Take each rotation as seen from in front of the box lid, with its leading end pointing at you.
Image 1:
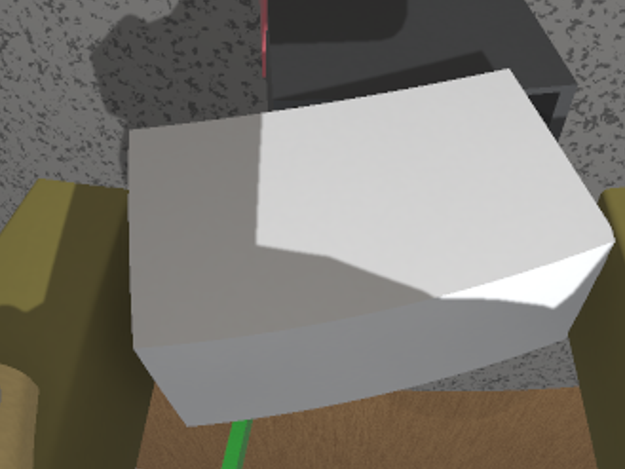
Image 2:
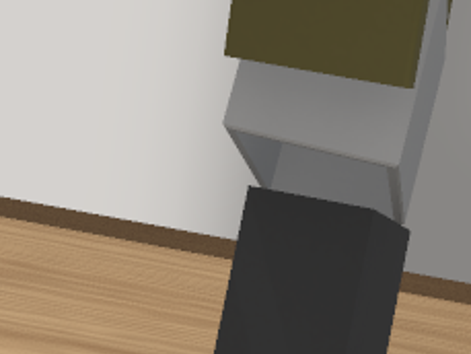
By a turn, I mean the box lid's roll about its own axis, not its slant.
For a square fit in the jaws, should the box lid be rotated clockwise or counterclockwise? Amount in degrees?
0°

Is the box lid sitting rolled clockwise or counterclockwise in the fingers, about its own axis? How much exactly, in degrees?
0°

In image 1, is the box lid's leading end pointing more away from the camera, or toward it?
Away
